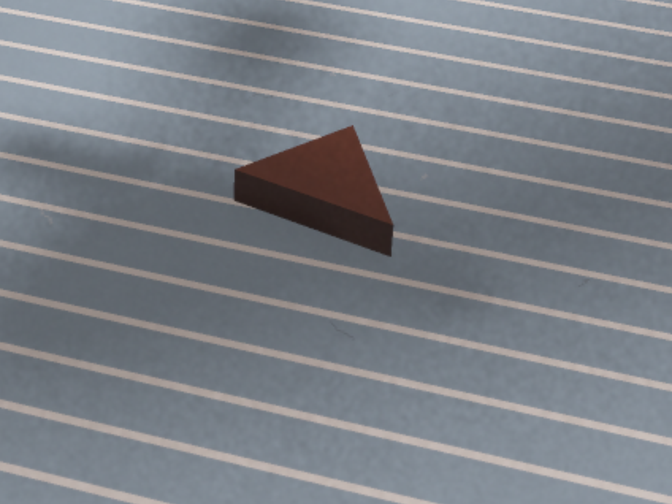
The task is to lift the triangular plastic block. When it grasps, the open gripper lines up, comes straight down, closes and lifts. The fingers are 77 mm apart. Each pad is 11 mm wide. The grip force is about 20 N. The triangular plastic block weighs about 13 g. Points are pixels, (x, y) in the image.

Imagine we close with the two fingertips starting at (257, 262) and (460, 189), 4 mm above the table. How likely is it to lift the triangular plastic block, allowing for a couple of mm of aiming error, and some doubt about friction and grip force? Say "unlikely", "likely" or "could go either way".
likely
